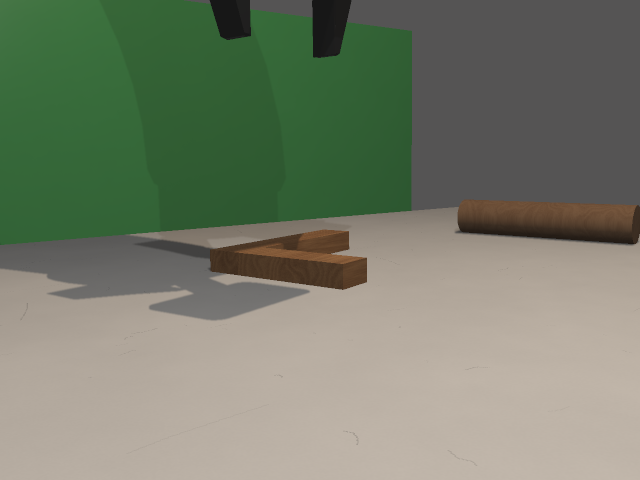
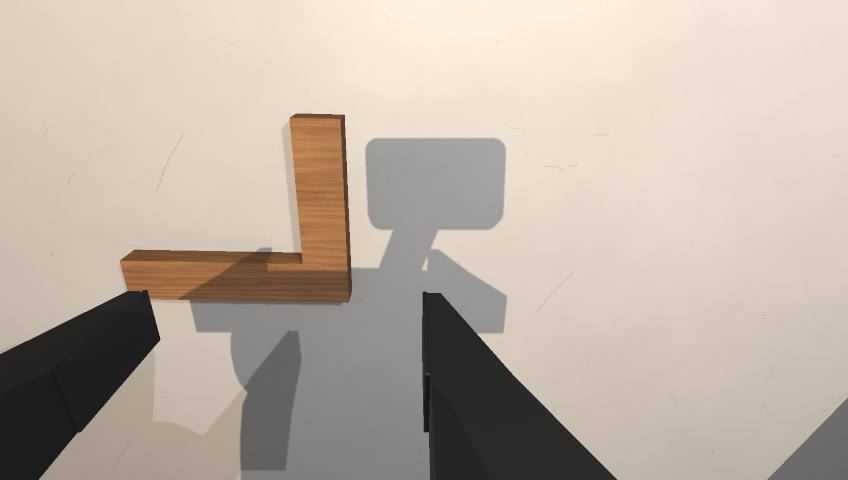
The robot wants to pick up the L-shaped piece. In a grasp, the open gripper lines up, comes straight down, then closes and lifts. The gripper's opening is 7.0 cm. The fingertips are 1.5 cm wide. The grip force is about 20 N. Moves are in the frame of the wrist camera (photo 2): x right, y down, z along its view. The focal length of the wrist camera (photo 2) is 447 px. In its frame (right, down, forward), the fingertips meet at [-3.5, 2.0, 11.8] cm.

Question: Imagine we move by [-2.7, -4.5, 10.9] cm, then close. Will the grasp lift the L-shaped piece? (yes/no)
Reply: yes

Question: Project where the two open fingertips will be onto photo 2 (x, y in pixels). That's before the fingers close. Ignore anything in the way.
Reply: [231, 190] and [370, 191]
